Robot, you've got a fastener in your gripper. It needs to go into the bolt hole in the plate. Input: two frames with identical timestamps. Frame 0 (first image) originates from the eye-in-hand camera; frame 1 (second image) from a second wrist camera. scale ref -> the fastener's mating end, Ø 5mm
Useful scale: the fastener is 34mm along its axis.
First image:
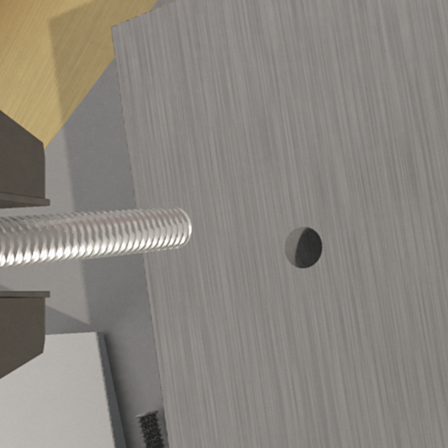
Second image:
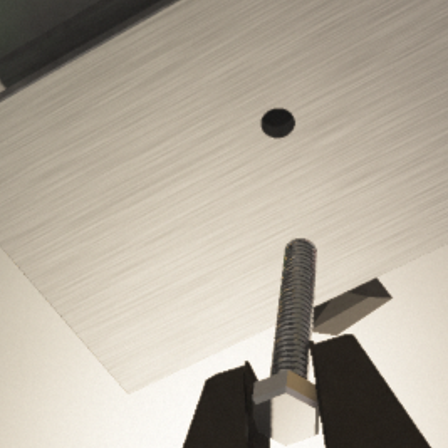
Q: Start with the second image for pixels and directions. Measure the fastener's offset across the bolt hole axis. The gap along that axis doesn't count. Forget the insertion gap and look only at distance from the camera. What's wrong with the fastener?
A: Too far from the camera.
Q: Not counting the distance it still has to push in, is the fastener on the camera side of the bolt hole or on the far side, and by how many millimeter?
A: On the far side, 1 mm.
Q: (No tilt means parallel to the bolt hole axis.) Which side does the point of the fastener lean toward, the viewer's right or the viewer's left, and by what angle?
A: The viewer's right, 7.3°
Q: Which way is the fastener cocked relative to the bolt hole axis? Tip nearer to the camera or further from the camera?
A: further
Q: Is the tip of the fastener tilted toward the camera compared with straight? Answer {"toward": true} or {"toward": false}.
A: {"toward": false}
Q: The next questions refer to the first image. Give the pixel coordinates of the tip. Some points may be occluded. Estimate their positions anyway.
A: (176, 227)
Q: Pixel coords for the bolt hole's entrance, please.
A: (303, 247)
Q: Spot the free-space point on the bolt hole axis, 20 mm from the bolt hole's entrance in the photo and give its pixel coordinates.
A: (238, 241)
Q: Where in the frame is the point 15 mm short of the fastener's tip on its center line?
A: (86, 235)
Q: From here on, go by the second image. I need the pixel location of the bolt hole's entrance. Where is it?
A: (277, 123)
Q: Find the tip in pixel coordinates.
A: (301, 251)
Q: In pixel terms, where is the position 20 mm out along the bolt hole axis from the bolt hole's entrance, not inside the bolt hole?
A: (284, 181)
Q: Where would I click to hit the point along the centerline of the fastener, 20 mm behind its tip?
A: (293, 338)
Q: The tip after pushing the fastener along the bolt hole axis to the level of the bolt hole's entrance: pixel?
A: (284, 129)
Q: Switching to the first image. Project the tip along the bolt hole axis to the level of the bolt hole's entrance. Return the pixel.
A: (313, 242)
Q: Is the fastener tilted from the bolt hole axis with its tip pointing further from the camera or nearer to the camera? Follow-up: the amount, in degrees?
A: nearer, 4.2 deg
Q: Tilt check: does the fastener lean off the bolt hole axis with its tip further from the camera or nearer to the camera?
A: nearer
